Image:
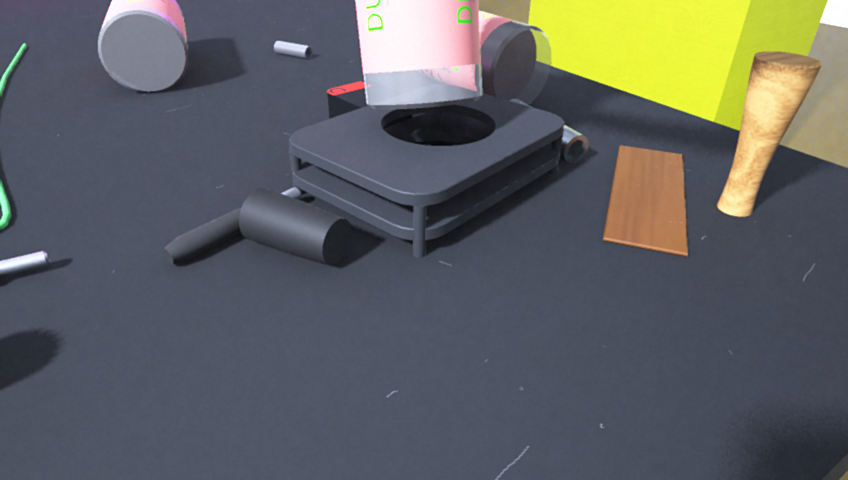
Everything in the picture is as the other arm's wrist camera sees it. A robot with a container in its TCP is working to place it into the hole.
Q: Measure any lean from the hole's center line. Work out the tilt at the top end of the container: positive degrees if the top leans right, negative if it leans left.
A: -6°
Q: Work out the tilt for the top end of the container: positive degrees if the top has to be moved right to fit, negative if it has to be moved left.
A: +6°
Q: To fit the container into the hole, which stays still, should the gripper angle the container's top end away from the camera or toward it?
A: Angle the top end 15 degrees toward the camera.
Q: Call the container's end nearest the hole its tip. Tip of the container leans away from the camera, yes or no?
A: No
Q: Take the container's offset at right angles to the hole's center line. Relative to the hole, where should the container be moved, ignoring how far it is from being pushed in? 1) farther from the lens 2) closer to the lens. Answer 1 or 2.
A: 1
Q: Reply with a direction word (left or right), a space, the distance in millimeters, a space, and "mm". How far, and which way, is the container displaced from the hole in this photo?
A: left 6.5 mm
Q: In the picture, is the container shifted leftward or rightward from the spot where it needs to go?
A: It's shifted leftward.
